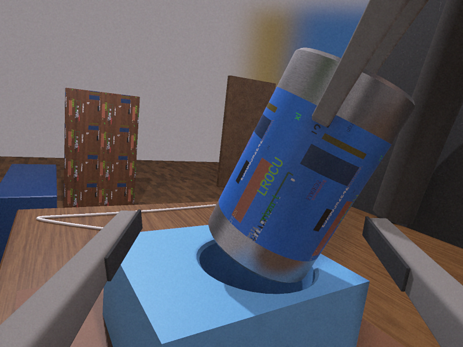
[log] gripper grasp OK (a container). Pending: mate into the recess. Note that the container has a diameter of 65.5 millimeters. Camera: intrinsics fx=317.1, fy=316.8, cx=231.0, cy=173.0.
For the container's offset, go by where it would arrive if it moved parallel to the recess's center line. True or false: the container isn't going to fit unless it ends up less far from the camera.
False
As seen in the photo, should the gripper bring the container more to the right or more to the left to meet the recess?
It should bring it more to the right.
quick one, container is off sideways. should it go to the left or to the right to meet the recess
to the right
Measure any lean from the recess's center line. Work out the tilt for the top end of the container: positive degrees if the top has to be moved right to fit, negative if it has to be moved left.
-20°
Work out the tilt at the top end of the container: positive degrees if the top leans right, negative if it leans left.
+20°
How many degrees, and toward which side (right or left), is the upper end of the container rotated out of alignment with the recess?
20° to the right
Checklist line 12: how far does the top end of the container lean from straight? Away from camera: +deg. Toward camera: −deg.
-4°
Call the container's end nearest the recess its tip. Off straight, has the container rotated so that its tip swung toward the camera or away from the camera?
Away from the camera
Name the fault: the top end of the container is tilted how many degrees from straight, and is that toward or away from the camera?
4 degrees toward the camera
